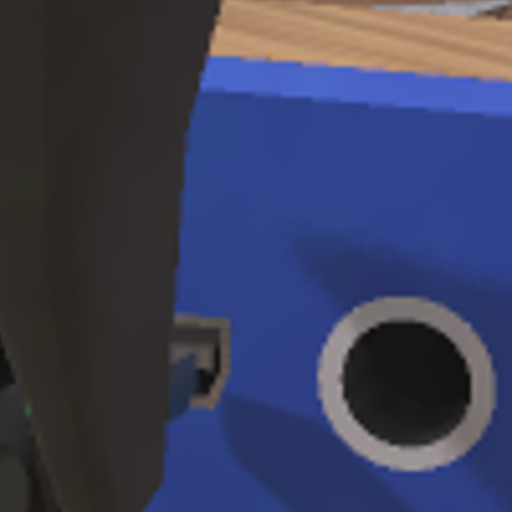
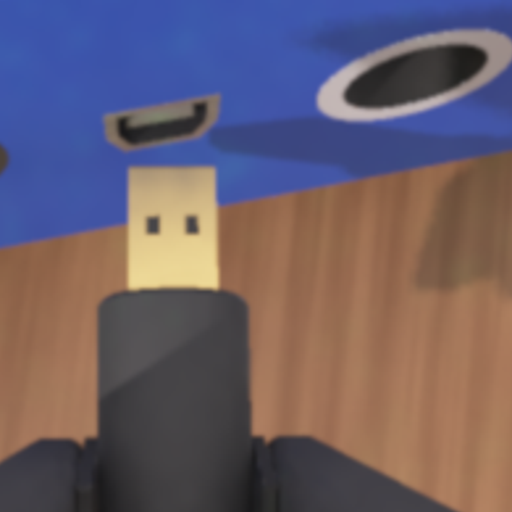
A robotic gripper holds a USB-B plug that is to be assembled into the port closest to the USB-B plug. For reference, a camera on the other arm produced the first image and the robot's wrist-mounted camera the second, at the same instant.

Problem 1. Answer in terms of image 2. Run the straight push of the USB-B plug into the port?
Not yet. Swing the USB-B plug's back end 11 degrees right, pivoting on its leading end. Then push it straight in.
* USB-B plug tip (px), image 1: (164, 375)
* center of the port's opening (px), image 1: (181, 359)
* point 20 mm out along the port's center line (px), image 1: (123, 419)
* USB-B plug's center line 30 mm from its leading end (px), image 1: (18, 461)
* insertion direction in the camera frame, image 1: [0.19, -0.17, 0.97]
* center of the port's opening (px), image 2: (162, 125)
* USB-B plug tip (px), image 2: (171, 178)
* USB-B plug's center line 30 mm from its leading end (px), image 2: (175, 497)
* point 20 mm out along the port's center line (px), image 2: (204, 326)
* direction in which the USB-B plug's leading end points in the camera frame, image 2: [-0.02, -0.98, 0.18]
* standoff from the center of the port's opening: 5.4 mm
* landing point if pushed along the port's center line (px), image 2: (160, 125)
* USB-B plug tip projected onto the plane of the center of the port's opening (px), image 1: (179, 359)
